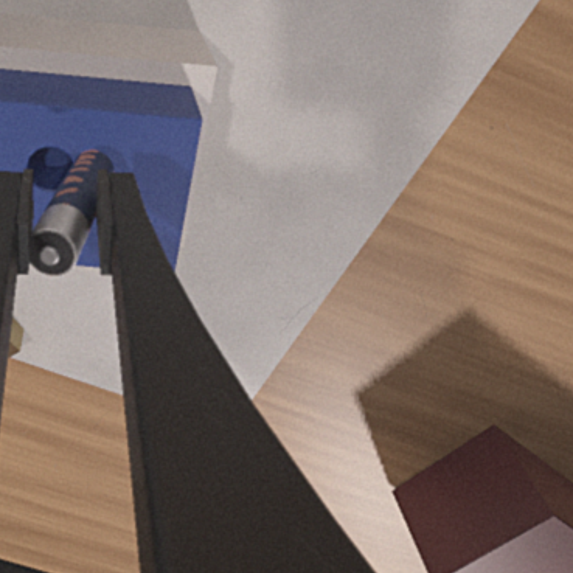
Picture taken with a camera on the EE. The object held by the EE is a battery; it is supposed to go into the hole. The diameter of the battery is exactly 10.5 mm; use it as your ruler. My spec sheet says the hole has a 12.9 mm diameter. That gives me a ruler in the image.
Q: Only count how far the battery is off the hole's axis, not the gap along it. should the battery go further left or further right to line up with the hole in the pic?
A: further left
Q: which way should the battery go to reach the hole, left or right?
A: left
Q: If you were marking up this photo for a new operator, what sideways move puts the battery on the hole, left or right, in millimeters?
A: Left, 11.3 mm
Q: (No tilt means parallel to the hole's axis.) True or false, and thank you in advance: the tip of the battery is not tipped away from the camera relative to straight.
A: False
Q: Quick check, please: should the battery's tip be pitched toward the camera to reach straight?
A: Yes
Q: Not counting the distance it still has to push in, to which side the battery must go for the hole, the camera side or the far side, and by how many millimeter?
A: To the far side, 6.2 mm.
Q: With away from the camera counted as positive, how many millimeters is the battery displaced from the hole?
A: -6.2 mm
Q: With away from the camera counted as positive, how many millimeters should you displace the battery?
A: 6.2 mm
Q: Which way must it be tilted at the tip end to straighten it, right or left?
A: left
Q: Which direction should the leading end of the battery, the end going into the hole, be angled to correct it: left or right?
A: left
